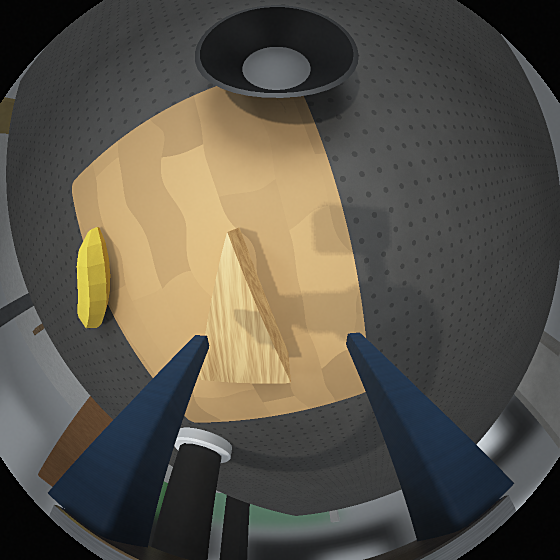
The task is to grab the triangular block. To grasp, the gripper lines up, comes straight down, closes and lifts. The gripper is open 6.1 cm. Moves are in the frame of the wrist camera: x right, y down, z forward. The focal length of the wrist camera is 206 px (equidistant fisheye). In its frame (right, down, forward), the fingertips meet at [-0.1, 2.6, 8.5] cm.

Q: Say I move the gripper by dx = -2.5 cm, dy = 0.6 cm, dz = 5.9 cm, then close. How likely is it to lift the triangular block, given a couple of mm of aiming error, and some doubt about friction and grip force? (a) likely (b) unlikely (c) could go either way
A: a
